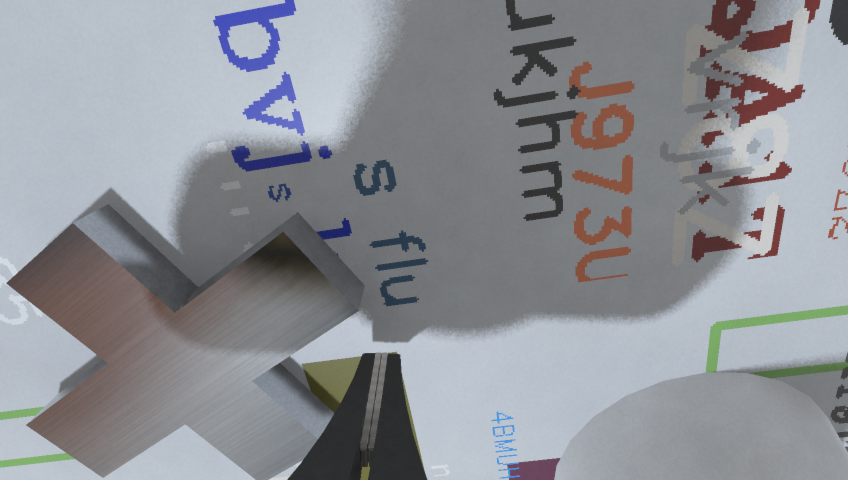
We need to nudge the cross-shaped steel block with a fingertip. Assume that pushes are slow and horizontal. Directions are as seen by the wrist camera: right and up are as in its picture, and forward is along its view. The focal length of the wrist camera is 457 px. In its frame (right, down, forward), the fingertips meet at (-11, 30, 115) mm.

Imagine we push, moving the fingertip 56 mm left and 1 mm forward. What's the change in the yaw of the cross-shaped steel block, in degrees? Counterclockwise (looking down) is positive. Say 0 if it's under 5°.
0
